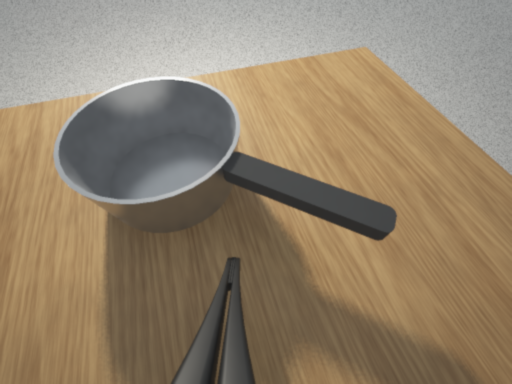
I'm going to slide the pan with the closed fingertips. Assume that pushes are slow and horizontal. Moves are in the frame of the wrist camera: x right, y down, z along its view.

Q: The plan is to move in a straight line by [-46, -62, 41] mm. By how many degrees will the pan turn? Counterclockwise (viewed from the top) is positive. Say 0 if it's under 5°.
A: 0

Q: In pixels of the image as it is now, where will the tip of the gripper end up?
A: [185, 178]

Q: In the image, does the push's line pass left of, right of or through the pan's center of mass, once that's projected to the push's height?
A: Through it
